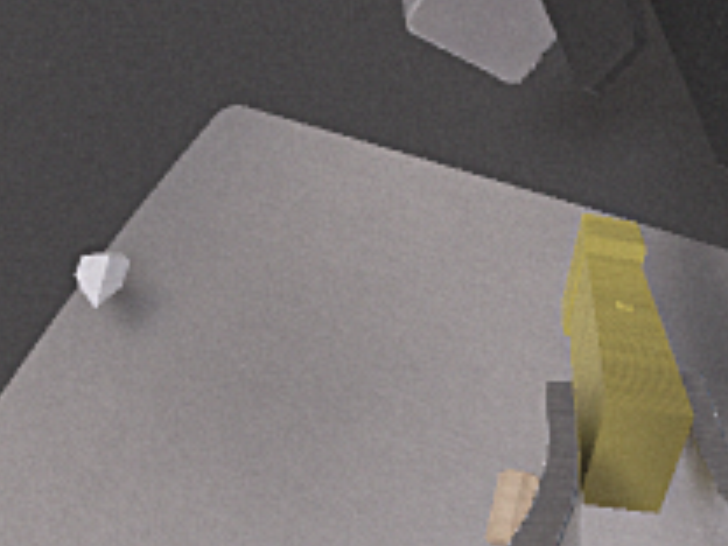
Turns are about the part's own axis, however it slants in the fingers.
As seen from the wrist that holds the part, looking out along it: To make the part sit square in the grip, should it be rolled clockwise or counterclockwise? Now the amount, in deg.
14.4° counterclockwise
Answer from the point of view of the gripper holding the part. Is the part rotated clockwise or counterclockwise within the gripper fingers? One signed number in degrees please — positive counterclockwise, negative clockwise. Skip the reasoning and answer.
-14.4
